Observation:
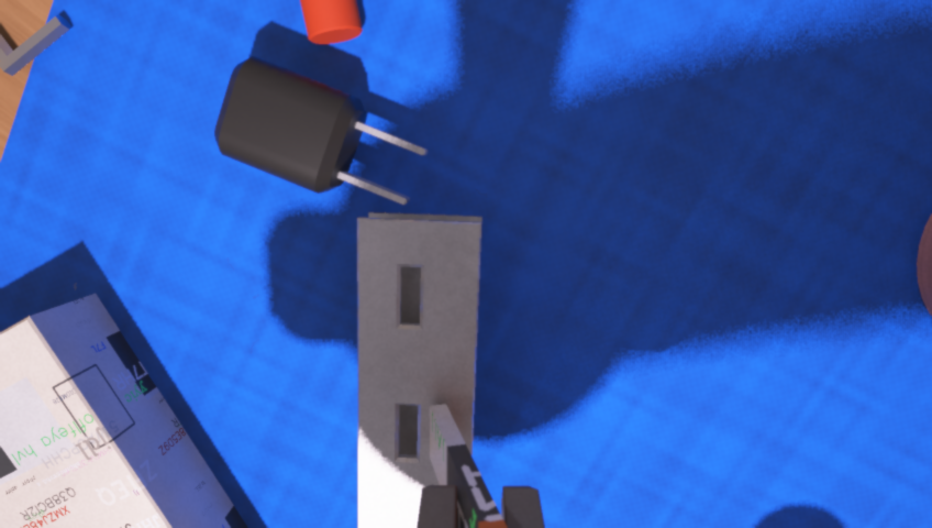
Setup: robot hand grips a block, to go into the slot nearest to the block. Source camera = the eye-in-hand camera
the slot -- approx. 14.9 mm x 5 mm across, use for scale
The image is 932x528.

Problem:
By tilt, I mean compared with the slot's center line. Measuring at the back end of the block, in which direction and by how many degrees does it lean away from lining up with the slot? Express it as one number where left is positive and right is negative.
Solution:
-16°

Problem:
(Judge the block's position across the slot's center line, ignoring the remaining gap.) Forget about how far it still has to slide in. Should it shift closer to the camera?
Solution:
No

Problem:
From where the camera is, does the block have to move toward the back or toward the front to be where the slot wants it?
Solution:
back

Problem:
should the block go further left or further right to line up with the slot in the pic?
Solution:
further left

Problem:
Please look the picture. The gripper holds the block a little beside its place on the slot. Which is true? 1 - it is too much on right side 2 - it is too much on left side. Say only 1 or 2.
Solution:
1

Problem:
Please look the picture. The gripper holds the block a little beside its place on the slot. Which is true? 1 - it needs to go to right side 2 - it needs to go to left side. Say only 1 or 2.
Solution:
2
